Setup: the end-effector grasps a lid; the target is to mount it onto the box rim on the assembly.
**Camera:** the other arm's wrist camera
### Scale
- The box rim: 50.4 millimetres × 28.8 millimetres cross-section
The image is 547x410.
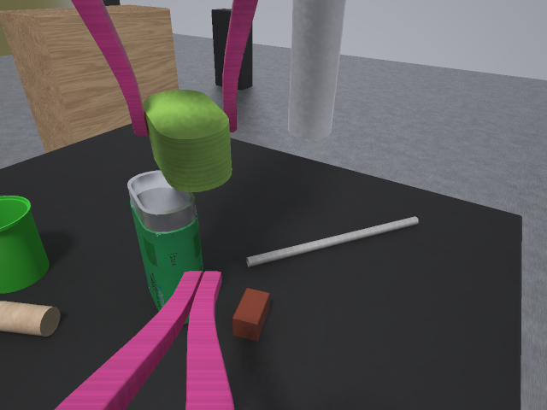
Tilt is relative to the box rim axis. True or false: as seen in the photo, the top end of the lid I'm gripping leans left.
True
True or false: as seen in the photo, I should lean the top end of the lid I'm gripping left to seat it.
False
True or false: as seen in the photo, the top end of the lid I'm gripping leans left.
True
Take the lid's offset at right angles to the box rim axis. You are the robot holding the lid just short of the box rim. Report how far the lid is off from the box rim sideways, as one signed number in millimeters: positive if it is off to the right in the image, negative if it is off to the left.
+18.9 mm
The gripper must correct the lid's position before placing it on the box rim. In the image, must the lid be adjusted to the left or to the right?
To the left
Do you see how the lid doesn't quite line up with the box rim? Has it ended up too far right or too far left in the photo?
It's ended up too far right.
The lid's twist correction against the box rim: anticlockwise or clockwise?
The twist correction is anticlockwise.
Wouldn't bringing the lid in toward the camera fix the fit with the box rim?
Yes
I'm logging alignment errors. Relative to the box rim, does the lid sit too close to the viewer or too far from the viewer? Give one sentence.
It sits too far from the viewer.
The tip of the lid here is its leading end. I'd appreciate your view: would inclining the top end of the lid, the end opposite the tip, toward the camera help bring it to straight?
No
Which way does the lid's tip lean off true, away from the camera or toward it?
Away
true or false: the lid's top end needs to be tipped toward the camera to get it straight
false
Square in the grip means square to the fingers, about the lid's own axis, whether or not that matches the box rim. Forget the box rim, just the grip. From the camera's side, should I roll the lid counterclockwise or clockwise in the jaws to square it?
clockwise
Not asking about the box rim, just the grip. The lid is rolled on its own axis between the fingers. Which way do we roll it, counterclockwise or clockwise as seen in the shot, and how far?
Clockwise, 21°
